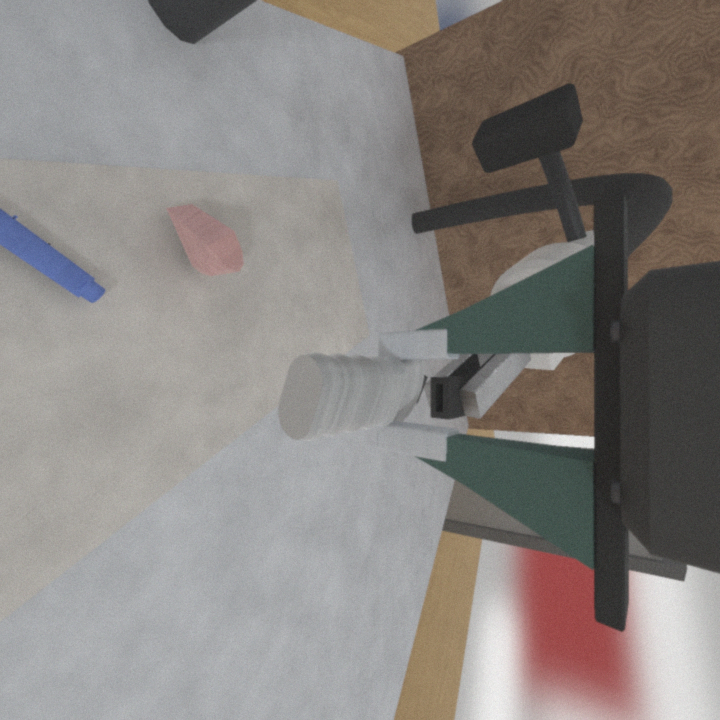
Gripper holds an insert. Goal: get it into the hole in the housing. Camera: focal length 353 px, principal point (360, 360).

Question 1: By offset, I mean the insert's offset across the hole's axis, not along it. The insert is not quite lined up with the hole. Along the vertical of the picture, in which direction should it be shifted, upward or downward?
Downward
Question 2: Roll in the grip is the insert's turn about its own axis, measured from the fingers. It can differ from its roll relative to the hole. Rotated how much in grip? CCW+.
-23°
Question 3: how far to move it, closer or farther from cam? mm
farther, 3.9 mm
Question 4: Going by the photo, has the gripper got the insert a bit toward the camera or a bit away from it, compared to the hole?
A bit toward the camera, 3.9 mm.
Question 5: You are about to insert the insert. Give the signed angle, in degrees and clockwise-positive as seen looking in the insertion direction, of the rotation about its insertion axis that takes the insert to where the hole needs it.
-23°
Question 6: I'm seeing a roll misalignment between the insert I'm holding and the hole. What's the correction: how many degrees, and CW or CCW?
23° CCW
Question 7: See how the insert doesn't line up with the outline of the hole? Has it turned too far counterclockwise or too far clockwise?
clockwise
